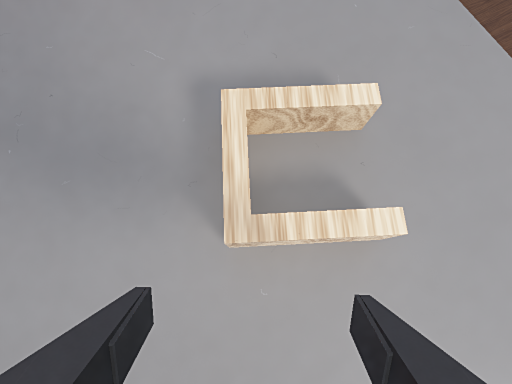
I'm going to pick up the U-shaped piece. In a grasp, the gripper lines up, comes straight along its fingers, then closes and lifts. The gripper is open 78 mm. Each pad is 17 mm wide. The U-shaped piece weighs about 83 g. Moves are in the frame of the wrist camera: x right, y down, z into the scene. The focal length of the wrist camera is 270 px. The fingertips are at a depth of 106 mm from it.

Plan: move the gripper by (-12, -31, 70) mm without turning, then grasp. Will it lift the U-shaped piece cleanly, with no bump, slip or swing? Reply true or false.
false
